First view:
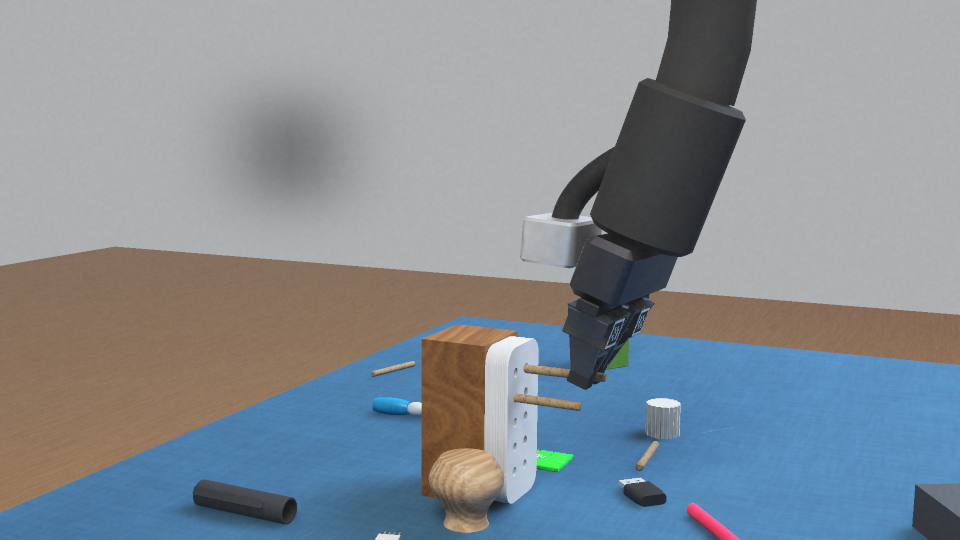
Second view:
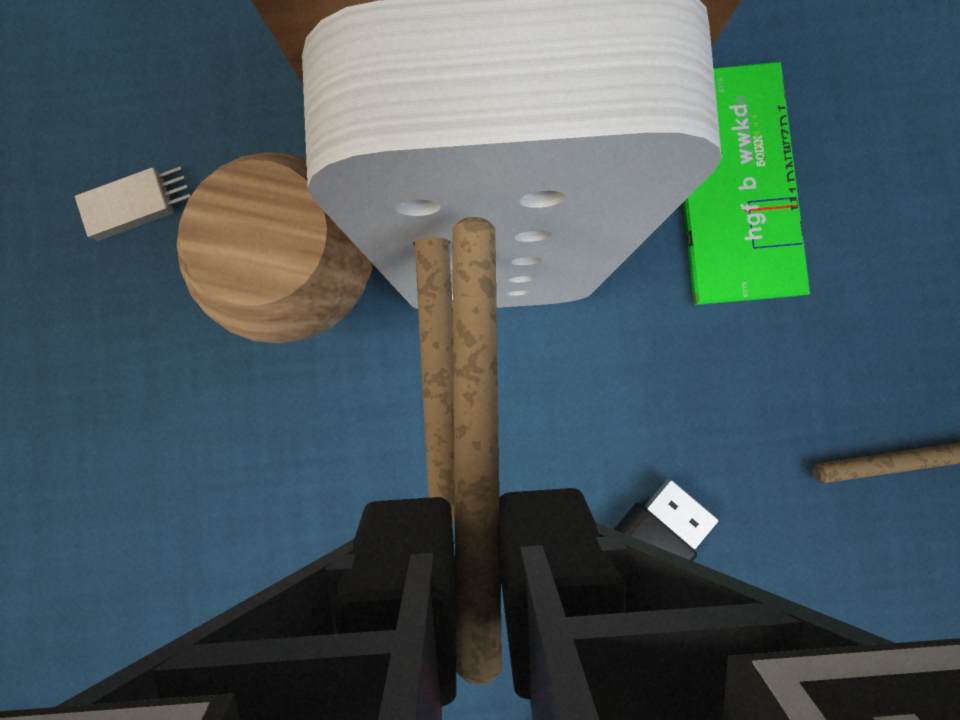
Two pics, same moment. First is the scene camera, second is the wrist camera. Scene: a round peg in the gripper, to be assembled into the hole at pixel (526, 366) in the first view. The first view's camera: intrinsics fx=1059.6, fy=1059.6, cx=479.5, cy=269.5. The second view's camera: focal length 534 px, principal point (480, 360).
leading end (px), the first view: (524, 368)
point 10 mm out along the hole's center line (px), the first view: (543, 369)
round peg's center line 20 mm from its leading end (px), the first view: (558, 372)
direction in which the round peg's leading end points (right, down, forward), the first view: [-0.88, -0.06, 0.48]
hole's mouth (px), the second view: (542, 199)
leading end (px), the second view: (473, 222)
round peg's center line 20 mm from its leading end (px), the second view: (475, 405)
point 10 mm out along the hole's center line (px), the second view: (548, 288)
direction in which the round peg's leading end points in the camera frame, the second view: [-0.01, -1.00, 0.09]
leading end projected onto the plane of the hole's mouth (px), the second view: (472, 200)
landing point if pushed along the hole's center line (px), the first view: (520, 368)
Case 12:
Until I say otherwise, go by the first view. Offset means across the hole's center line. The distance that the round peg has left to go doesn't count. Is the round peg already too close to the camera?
Yes
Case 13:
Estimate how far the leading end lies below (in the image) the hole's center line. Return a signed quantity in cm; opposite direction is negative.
0.10
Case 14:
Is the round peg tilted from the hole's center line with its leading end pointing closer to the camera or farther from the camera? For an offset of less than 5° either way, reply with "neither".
neither
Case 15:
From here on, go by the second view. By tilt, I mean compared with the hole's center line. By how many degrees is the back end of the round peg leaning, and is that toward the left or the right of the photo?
3°, toward the left.
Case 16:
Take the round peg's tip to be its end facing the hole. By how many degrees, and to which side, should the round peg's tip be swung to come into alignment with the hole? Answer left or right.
3 degrees, left
